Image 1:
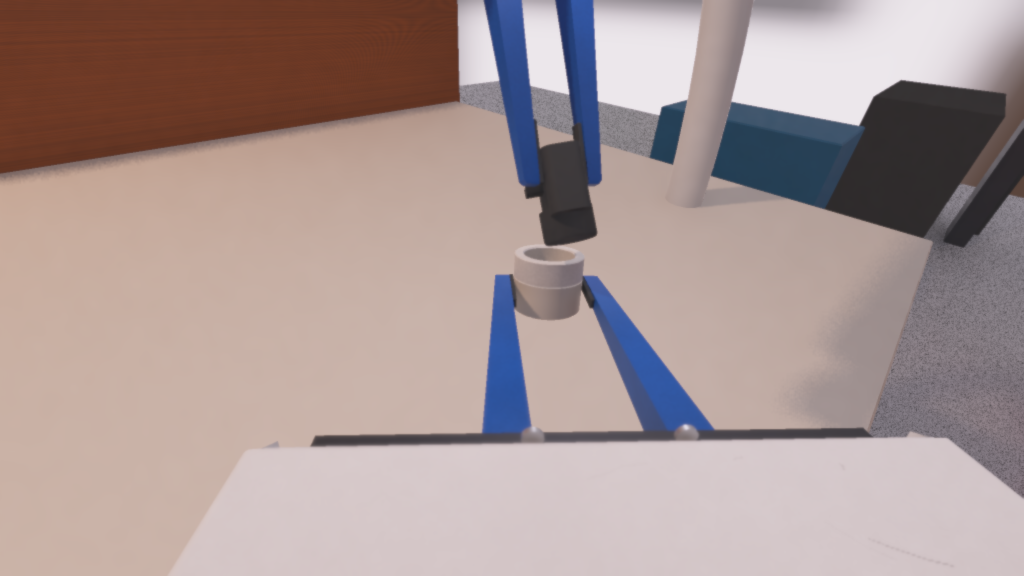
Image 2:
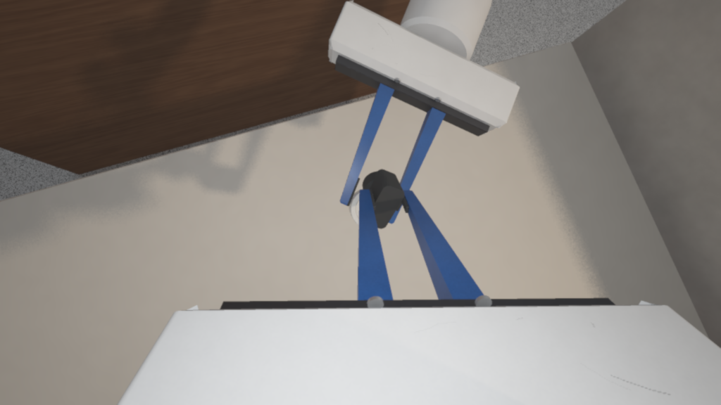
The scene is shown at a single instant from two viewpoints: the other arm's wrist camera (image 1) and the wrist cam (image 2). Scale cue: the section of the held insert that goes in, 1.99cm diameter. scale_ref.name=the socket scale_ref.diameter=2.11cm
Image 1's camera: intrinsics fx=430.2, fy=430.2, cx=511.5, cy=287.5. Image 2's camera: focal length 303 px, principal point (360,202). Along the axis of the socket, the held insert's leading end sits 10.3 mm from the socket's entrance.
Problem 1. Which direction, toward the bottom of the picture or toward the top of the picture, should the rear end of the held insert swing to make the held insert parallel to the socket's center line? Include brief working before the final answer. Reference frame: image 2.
Tip at (376,183)
30 mm back along its center line: (384,206)
If it were straight, that would be at (384,184)
The difference has a component of 22.6 px toward the bottom of the picture
At about 1.7 px/mm, that's 22.6 / 1.7 = 13.3 mm
Its rear end leans asin(13.3 / 30) = 26° that way, so its tip points toward the top of the picture
Answer: Up

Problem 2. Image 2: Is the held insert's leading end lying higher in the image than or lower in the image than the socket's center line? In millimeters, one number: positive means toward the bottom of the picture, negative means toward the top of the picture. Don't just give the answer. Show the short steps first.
Tip at (376,183), socket at (370,209)
Gap along the axis ≈ 10.3 mm
Pushed straight in, it lands at (374,183)
Its miss has a component of 25.5 px toward the top of the picture
Scale that way ≈ 1.4 px/mm
Offset = 25.5 / 1.4 = 18.2 mm
Answer: -18.2

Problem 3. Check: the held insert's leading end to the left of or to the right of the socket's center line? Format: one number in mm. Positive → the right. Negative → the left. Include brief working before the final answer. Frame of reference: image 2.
Tip at (376,183), socket at (370,209)
Gap along the axis ≈ 10.3 mm
Pushed straight in, it lands at (374,183)
Its miss has a component of 3.6 px to the right
Scale that way ≈ 1.39 px/mm
Offset = 3.6 / 1.39 = 2.6 mm
Answer: 2.6

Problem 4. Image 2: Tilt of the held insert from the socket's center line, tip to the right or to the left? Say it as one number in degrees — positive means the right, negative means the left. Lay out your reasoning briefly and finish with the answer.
Tip at (376,183)
30 mm back along its center line: (384,206)
If it were straight, that would be at (384,184)
The difference has a component of 0.9 px to the right
At about 1.68 px/mm, that's 0.9 / 1.68 = 0.5 mm
Its rear end leans asin(0.5 / 30) = 1° that way, so its tip points to the left
Answer: -1
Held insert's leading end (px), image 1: (571,240)
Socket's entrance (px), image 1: (549,253)
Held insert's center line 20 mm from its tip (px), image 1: (561,187)
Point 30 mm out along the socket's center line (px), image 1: (554,179)
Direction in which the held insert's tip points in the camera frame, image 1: [0.18, 0.98, -0.04]
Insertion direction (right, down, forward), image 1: [-0.04, 0.93, 0.36]
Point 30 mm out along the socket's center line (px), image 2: (377,213)
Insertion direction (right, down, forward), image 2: [-0.10, -0.07, 0.99]
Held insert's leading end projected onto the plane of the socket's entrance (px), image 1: (568,267)

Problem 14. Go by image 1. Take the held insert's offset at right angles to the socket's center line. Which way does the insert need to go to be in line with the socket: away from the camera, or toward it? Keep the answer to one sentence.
It needs to go away from the camera.

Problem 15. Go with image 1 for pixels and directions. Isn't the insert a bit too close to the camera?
Yes
